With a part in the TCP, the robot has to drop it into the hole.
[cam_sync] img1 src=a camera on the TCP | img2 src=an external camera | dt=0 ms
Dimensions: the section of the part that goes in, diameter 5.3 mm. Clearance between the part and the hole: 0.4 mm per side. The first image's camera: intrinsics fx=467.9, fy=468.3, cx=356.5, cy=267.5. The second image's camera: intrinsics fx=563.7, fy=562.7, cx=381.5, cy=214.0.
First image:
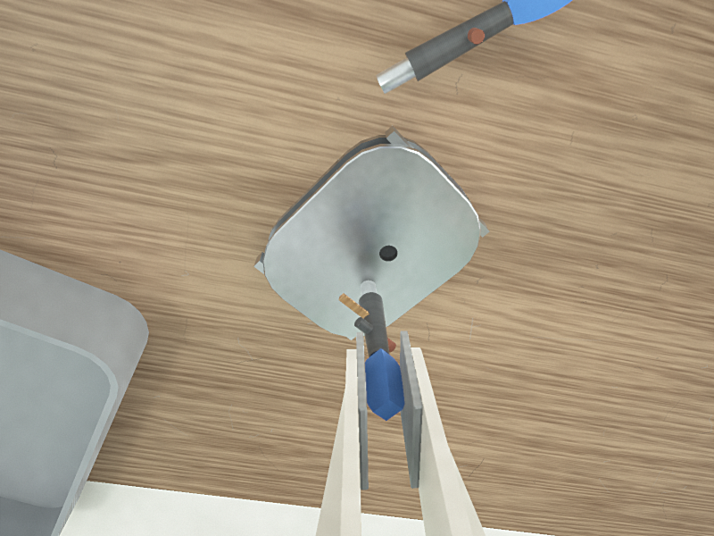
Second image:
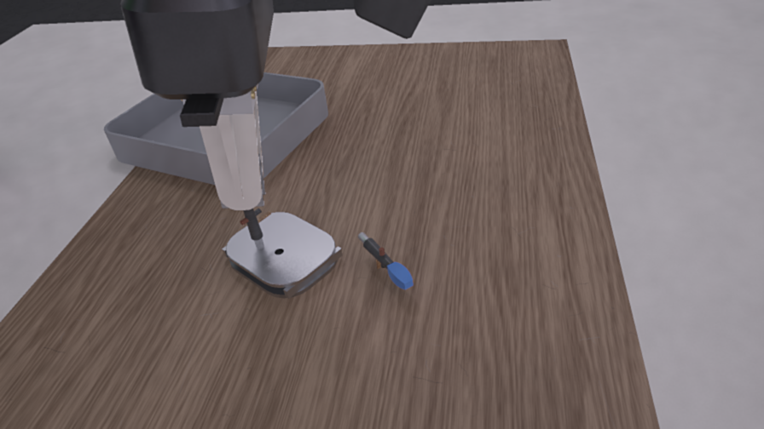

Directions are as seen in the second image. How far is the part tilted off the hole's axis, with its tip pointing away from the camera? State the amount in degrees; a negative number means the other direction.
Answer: 3

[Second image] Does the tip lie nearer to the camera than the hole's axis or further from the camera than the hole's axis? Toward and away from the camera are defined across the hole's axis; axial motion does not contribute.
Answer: further
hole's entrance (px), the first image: (388, 253)
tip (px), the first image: (368, 286)
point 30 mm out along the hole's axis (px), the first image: (396, 308)
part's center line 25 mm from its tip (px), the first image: (375, 334)
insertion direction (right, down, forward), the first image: [-0.02, -0.52, 0.85]
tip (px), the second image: (260, 246)
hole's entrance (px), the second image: (279, 251)
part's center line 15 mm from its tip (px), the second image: (254, 229)
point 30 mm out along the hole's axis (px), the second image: (268, 214)
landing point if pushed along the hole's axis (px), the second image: (260, 247)
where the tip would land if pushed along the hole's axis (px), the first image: (368, 285)

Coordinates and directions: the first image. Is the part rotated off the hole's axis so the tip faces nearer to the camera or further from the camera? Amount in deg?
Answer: 1 deg nearer

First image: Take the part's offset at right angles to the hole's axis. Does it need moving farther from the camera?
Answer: No.

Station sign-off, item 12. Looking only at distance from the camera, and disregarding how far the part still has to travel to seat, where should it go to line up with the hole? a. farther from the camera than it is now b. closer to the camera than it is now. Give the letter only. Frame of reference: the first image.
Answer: b
